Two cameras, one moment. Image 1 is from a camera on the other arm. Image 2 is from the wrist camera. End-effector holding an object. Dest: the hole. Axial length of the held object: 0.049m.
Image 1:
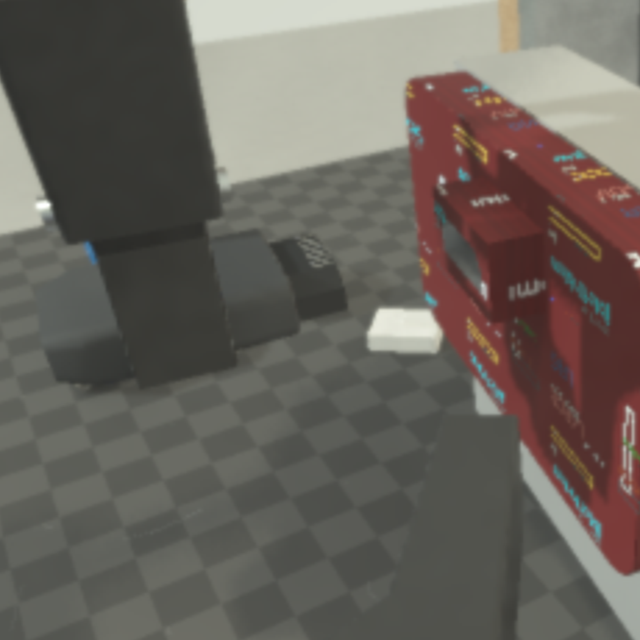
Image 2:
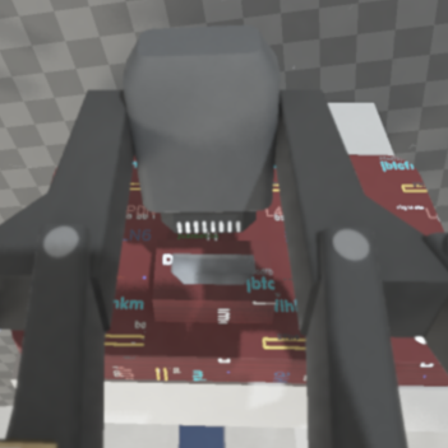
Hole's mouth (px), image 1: (460, 252)
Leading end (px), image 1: (328, 266)
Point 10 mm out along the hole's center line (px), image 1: (413, 262)
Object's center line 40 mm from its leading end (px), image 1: (103, 321)
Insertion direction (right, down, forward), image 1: [0.91, -0.24, 0.35]
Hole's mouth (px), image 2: (213, 268)
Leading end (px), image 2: (208, 218)
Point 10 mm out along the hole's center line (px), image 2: (213, 247)
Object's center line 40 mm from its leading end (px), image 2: (201, 81)
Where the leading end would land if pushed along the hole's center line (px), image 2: (208, 280)
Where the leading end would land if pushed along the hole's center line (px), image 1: (462, 239)

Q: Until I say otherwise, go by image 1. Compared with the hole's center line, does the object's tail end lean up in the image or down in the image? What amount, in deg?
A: Down, 2°

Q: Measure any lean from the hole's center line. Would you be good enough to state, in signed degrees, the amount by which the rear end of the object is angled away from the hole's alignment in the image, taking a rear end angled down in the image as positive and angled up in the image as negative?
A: +2°

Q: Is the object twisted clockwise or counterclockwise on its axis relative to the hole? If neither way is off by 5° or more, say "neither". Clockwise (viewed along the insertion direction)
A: neither

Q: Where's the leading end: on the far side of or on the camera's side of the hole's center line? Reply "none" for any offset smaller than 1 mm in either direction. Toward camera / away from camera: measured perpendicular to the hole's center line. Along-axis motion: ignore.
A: Camera's side

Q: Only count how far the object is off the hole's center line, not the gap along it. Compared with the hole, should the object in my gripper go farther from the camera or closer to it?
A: It should go farther from the camera.

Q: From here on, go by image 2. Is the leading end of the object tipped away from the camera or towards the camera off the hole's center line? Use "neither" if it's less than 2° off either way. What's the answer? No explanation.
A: neither
